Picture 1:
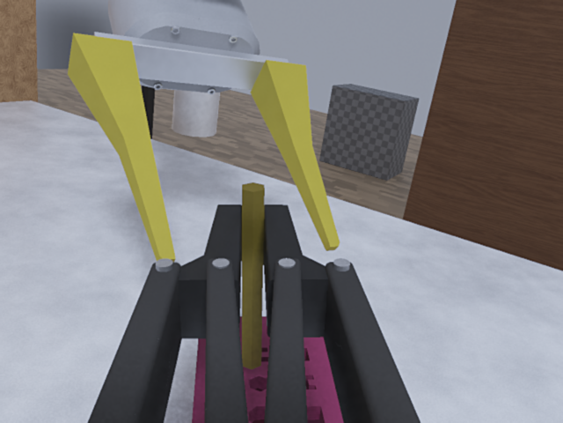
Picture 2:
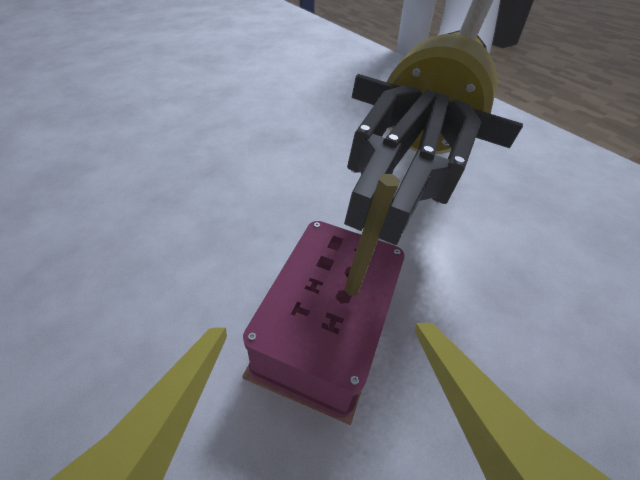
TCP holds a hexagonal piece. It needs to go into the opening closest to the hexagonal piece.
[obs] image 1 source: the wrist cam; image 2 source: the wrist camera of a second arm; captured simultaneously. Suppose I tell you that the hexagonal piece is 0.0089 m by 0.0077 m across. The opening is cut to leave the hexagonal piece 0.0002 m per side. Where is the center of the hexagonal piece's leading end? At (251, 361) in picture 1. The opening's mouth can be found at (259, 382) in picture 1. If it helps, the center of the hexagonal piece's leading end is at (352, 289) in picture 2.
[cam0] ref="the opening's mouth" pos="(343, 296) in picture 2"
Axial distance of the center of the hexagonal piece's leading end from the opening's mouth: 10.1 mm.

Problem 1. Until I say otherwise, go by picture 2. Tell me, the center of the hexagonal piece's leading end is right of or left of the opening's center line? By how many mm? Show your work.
Leading end at (352, 289), opening at (343, 296)
Gap along the axis ≈ 10.1 mm
Pushed straight in, it lands at (349, 299)
Its miss has a component of 6.5 px right
Scale that way ≈ 1.76 px/mm
Offset = 6.5 / 1.76 = 3.7 mm
Answer: 3.7 mm right
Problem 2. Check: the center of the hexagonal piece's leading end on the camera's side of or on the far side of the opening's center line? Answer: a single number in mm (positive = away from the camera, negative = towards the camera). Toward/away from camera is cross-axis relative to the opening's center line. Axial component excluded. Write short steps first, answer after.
Picture 2: leading end at (352, 289), opening at (343, 296)
Picture 1: leading end at (251, 361), opening at (259, 382)
Let g be the gap along the axis, d the offset away from picture 2's camera, and s the offset to the right in picture 2
s ≈ 3.7 mm
In picture 2 it looks 4.8 mm out along the axis: 0.55 g + 0.83 d - 0.01 s = 4.8
In picture 1 it looks 7.7 mm out along the axis: 0.77 g - 0.62 d - 0.16 s = 7.7
Solving: g = 10.1 mm, d = -0.9 mm
Answer: -0.9
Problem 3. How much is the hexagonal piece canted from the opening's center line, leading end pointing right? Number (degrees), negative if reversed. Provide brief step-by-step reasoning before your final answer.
Leading end at (352, 289)
50 mm back along its center line: (374, 224)
If it were straight, that would be at (367, 226)
The difference has a component of 6.0 px right
At about 2.27 px/mm, that's 6.0 / 2.27 = 2.6 mm
Its back end leans asin(2.6 / 50) = 3° that way, so its leading end points left
Answer: -3
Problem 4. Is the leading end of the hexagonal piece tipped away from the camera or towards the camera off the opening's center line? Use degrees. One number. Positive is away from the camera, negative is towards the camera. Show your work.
If it were straight, the hexagonal piece would be seen about 35° from end-on
It's seen about 37° from end-on
Its back end leans 37 - 35 = 2° away from the camera, so its leading end points towards the camera
Answer: -2
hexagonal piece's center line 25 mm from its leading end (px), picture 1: (252, 309)
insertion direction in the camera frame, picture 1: [-0.07, 0.93, 0.35]
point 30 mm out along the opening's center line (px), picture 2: (350, 264)
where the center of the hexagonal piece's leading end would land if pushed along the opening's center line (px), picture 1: (250, 382)
